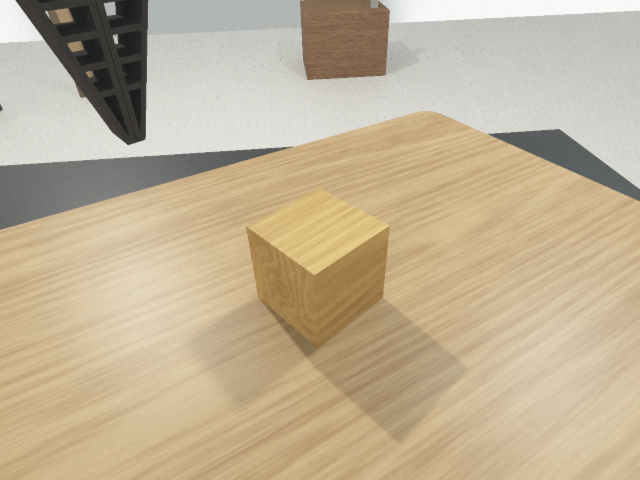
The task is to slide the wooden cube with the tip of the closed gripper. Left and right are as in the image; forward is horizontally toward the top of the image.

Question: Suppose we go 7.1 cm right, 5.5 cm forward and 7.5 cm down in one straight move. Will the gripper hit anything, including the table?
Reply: Yes
